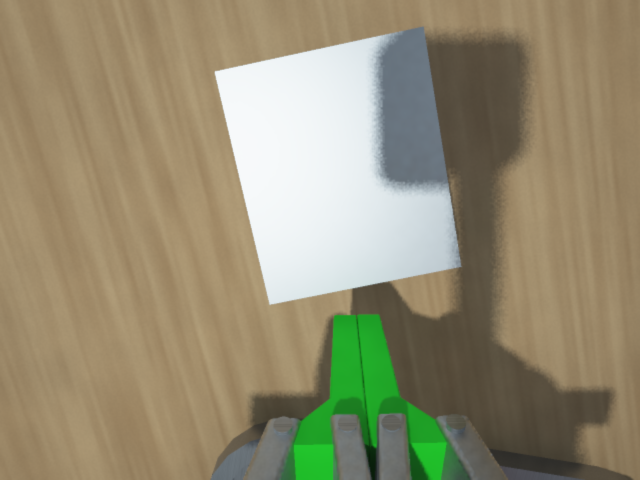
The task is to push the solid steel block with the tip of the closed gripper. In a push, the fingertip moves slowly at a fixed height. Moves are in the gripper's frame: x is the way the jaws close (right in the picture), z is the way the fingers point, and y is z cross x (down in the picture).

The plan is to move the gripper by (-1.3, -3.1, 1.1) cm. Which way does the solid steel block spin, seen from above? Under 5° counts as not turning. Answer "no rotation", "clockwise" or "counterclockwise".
clockwise

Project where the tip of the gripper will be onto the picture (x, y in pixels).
(314, 241)

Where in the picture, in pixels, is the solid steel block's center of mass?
(340, 168)
